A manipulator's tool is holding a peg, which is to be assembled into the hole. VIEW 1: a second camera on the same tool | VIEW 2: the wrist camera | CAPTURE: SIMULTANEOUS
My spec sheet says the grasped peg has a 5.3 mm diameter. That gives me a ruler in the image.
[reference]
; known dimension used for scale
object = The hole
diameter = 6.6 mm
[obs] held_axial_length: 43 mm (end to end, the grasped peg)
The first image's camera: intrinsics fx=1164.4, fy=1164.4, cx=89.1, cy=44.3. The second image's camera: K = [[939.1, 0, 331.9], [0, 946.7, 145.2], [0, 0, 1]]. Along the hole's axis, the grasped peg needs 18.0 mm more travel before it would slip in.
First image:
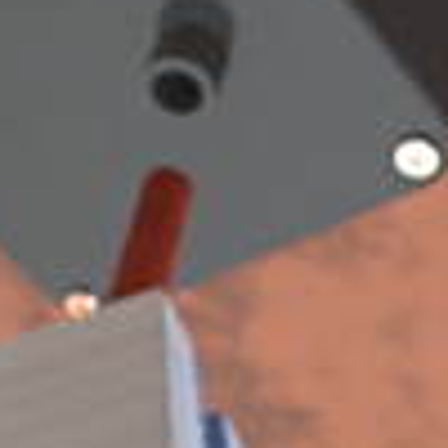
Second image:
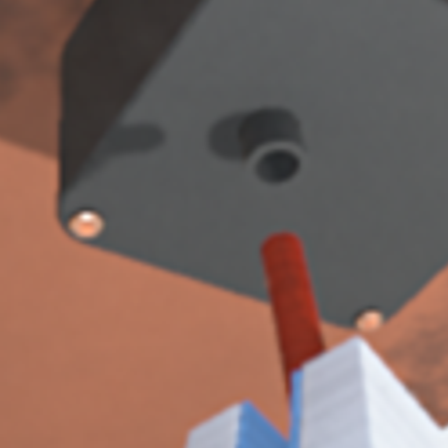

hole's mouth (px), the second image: (277, 166)
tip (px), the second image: (280, 247)
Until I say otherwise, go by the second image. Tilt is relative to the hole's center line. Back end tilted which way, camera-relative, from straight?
Toward the camera.
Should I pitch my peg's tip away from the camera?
No.
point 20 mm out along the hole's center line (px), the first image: (131, 204)
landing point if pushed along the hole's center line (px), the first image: (206, 86)
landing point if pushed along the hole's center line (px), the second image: (260, 152)
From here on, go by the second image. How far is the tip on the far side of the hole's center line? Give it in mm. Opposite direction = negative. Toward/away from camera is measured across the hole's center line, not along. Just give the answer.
-3.3
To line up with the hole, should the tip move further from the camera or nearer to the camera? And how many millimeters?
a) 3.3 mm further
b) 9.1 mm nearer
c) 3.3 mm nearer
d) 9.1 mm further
a
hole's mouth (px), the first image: (176, 92)
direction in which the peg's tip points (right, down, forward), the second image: [-0.19, -0.61, 0.77]
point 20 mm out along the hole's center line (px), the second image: (301, 273)
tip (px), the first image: (168, 186)
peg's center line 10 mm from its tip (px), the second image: (293, 306)
